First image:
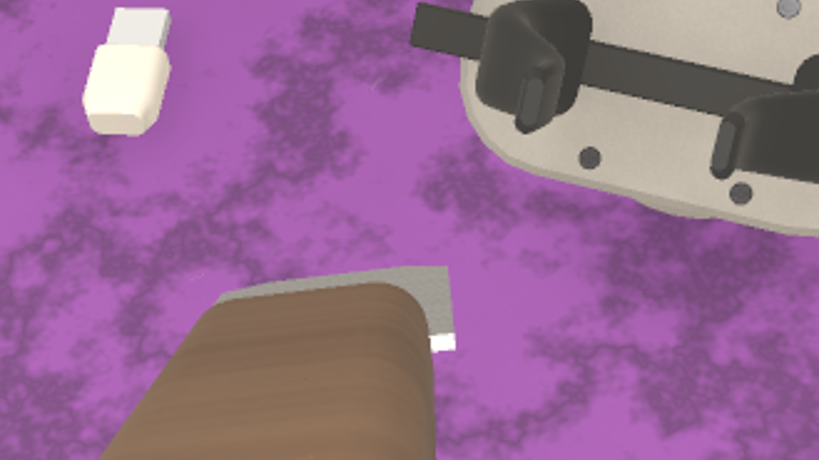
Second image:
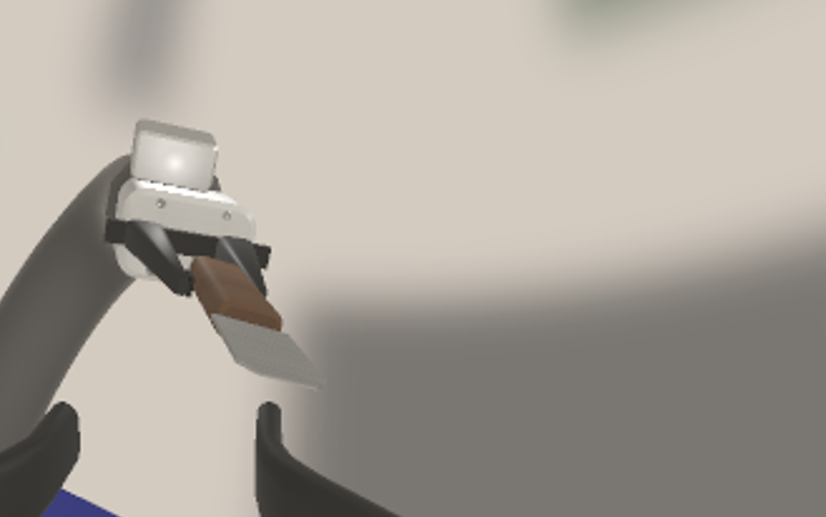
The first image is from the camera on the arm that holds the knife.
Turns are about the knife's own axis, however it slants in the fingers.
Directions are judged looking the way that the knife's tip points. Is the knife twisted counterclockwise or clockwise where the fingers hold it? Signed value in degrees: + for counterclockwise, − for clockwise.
7
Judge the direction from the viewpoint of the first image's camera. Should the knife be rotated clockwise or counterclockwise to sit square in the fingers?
clockwise
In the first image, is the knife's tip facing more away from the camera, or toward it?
away
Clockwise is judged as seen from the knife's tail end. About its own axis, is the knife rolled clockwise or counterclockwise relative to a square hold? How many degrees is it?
counterclockwise, 7°
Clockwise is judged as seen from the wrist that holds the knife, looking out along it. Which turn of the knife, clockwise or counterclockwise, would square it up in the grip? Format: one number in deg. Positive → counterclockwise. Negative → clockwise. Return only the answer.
-7
